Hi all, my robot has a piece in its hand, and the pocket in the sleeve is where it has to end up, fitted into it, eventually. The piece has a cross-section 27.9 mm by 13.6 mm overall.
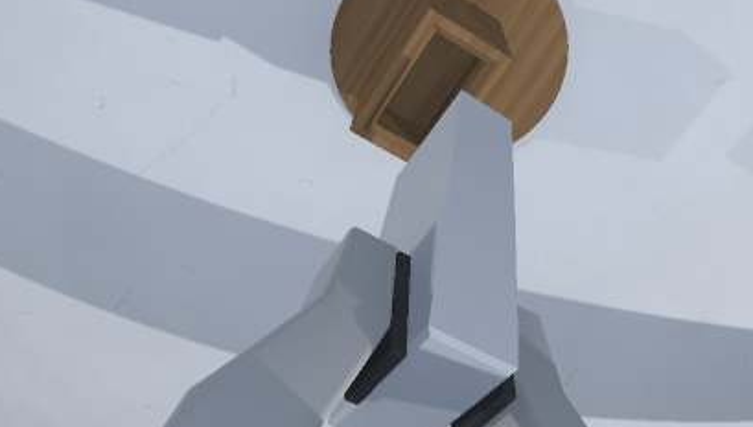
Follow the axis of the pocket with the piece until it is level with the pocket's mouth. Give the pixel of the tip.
(450, 121)
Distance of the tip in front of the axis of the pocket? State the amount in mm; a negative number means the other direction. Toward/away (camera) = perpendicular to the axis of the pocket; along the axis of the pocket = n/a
-7.1
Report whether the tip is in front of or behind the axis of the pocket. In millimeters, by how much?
Behind, 7.1 mm
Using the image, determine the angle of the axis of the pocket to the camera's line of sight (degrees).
23.6°
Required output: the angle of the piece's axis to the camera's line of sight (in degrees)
29.0°
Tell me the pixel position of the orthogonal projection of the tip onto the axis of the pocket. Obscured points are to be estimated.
(429, 121)
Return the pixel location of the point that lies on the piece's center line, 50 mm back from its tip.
(431, 293)
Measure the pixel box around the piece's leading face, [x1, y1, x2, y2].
[401, 92, 506, 199]
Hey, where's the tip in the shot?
(452, 148)
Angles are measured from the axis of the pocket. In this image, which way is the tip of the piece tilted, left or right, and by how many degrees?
Right, 5.6 degrees
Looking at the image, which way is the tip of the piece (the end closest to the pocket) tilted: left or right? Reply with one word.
right
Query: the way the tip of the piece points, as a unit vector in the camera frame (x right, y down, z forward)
[0.08, -0.37, 0.93]
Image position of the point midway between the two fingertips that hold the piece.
(430, 301)
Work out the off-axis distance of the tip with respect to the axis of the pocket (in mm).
8.8 mm
